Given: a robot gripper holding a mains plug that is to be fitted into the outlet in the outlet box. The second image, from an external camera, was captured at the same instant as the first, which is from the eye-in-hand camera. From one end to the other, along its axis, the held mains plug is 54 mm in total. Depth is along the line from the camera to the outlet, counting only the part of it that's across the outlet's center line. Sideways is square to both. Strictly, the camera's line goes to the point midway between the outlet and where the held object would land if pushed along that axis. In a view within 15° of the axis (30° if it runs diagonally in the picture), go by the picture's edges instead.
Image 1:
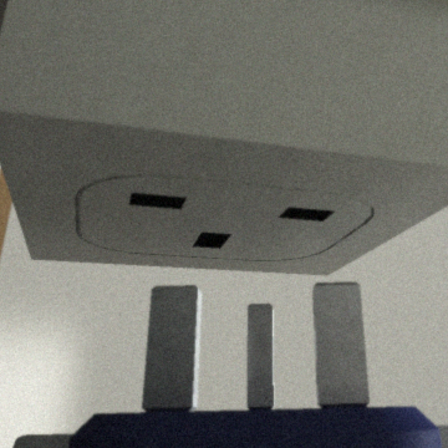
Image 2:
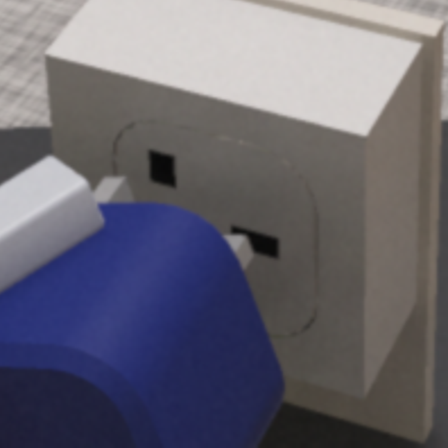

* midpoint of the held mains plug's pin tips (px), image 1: (259, 298)
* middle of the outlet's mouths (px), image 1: (220, 227)
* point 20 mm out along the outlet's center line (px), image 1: (216, 362)
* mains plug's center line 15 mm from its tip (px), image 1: (259, 405)
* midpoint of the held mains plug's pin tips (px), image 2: (191, 242)
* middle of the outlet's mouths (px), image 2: (214, 231)
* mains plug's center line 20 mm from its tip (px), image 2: (139, 320)
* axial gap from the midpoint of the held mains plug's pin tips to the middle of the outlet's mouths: 10.7 mm
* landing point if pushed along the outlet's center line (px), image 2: (217, 203)
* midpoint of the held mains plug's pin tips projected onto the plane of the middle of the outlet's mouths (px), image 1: (259, 232)
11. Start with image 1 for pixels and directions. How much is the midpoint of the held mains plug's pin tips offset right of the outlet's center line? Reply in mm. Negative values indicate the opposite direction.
6.1
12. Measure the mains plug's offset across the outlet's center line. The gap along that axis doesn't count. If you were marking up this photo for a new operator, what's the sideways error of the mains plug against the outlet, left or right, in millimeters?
Right, 6.1 mm
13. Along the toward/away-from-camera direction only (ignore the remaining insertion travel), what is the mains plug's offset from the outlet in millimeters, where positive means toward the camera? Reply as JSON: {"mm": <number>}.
{"mm": -2.3}
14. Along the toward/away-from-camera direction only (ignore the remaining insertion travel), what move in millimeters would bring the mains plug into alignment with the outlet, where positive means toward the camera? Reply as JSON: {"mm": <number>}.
{"mm": 2.3}
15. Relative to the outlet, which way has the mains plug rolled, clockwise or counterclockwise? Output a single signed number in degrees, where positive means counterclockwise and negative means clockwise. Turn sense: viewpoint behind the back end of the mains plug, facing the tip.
18
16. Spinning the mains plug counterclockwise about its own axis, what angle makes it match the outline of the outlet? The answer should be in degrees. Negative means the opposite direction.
-18
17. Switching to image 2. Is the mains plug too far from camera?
No
